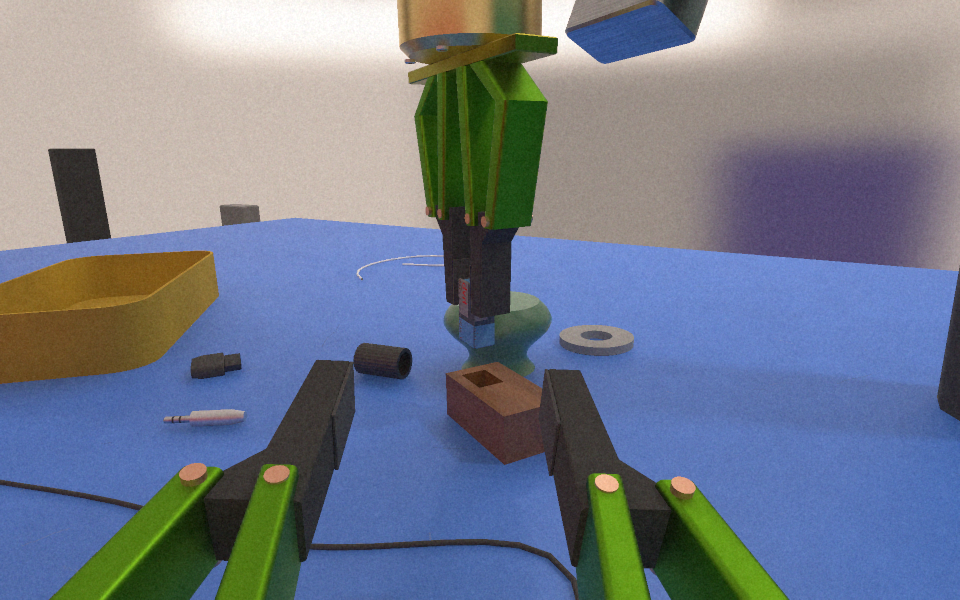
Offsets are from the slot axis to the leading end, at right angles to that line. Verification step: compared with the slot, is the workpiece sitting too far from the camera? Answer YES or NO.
YES

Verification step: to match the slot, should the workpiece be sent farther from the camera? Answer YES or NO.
NO

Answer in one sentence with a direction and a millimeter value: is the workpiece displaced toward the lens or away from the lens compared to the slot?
It is displaced 4.2 mm away from the lens.

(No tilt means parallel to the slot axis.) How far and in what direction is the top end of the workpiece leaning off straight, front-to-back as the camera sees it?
3° toward the camera

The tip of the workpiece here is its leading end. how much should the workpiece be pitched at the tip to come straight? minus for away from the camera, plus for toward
+3°

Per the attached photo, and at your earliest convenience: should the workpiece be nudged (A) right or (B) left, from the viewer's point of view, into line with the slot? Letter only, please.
A
